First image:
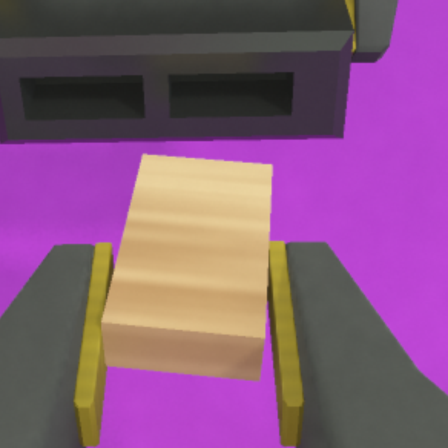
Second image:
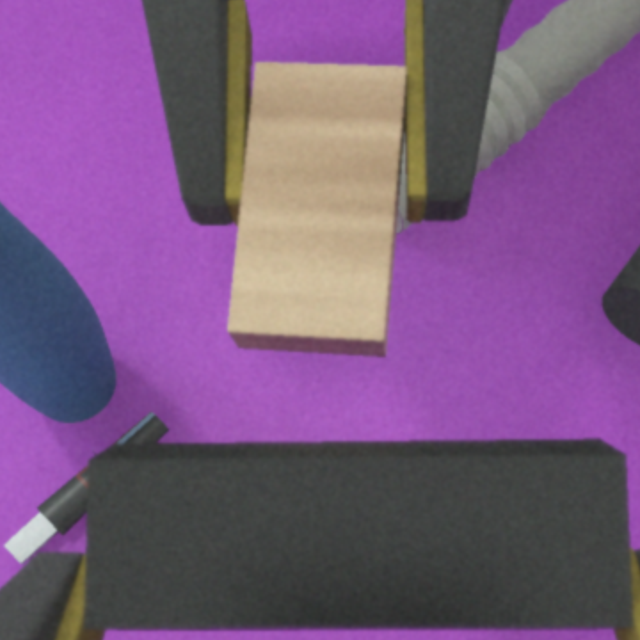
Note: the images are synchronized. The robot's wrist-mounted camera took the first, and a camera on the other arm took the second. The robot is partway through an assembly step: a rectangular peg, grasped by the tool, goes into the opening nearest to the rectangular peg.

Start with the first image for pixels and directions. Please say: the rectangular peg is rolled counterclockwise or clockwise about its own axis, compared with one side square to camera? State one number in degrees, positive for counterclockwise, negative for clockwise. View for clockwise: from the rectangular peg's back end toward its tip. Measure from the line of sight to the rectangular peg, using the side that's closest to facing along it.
4

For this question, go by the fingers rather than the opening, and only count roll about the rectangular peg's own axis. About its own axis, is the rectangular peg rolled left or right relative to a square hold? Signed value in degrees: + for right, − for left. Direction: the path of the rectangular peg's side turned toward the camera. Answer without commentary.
3

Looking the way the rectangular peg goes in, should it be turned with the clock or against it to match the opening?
Against it

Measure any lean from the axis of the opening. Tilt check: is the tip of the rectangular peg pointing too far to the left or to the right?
right

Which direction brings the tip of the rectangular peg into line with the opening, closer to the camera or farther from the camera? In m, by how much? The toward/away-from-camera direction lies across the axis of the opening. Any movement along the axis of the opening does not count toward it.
Closer, 0.0048 m
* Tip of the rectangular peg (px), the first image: [206, 179]
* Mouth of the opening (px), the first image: [230, 95]
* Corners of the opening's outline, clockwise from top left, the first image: [168, 74], [294, 72], [291, 115], [169, 118]
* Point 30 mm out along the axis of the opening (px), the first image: [239, 233]
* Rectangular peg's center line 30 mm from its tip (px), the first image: [182, 349]
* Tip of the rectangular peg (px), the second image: [308, 344]
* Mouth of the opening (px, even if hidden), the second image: [270, 454]
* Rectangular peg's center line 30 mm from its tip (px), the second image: [332, 83]
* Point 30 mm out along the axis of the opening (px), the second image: [272, 173]
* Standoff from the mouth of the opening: 0.0128 m
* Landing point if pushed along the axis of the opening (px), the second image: [308, 462]
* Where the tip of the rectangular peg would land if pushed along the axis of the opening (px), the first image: [205, 126]

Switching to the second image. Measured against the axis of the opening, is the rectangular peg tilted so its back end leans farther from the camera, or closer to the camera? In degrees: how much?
0°

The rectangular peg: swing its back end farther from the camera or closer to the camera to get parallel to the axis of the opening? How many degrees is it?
0°
